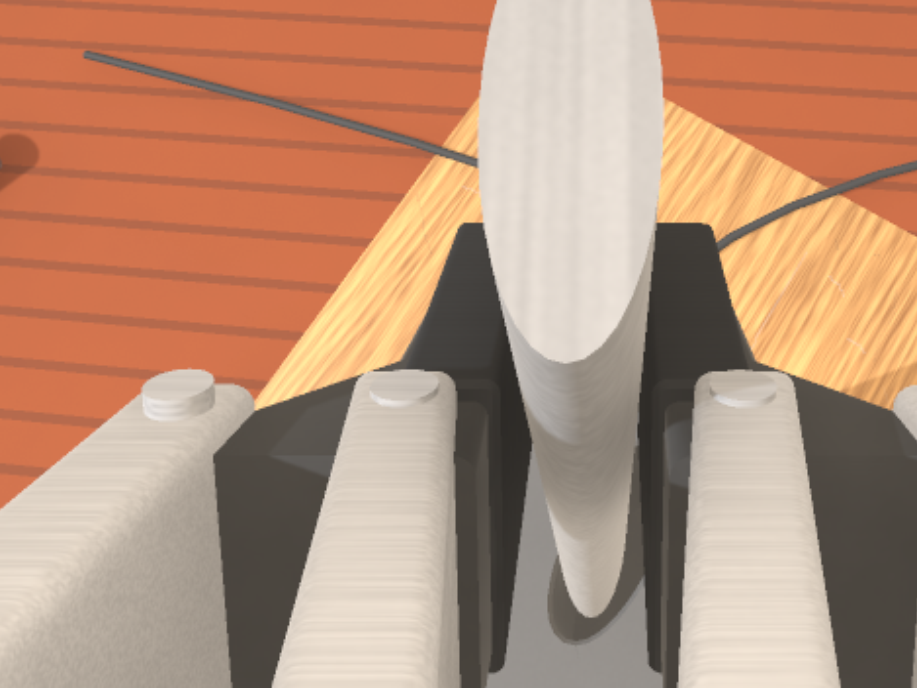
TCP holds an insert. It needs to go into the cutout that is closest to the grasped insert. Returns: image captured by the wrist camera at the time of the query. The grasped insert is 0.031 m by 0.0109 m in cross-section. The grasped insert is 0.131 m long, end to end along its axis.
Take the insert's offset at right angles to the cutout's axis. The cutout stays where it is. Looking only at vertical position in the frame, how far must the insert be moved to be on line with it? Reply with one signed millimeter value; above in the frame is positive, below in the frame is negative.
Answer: -1.9 mm

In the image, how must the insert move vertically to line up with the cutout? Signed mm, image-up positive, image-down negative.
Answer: -1.9 mm

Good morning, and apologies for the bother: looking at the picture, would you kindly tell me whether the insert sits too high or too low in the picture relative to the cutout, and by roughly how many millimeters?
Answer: Too high, by 1.9 mm

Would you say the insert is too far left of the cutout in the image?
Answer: Yes

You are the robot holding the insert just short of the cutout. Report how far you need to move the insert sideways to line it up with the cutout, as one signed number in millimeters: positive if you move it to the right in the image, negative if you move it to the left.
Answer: +3.2 mm

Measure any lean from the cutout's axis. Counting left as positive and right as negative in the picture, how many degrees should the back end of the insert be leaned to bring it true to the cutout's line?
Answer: 2°

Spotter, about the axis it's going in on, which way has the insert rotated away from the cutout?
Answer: Counterclockwise
